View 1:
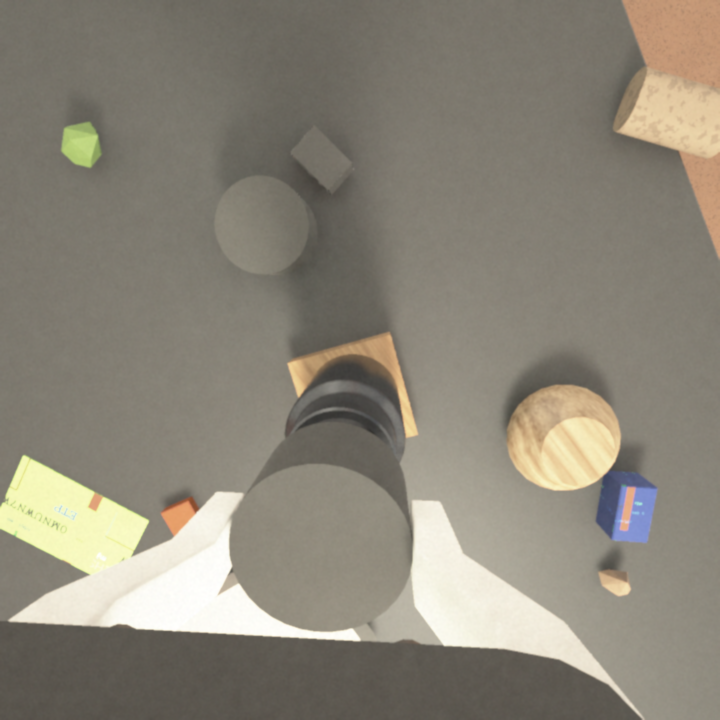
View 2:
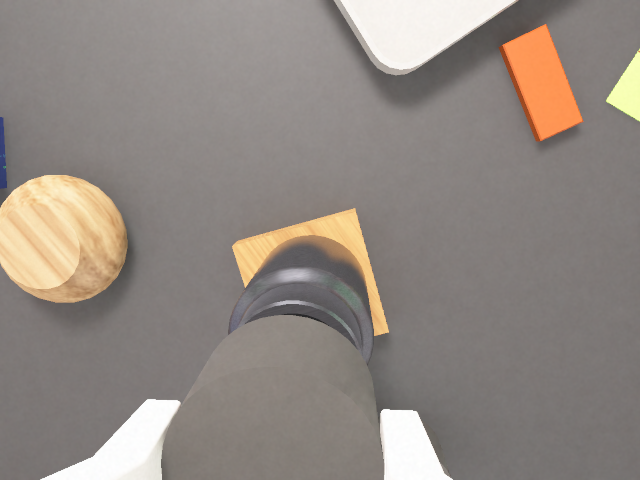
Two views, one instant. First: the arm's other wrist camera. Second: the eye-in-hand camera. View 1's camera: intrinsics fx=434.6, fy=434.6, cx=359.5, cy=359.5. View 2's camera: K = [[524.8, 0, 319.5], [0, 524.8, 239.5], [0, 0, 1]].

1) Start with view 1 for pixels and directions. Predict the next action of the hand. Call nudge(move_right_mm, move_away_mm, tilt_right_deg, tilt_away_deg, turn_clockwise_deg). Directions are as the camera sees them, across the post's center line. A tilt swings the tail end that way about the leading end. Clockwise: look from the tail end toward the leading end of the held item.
nudge(-0.1, -0.5, 0, 0, 0)
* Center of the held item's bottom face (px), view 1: (333, 490)
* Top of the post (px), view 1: (339, 463)
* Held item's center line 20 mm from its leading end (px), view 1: (325, 525)
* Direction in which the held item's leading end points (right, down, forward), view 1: [0.05, -0.18, 0.98]
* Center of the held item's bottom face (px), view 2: (287, 397)
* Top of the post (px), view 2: (294, 367)
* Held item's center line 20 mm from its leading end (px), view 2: (278, 440)
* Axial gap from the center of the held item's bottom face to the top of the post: 19.6 mm
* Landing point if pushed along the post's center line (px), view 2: (294, 366)
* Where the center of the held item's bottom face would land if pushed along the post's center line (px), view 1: (339, 464)
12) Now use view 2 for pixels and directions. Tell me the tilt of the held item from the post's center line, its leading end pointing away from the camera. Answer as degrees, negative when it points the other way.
-0.2
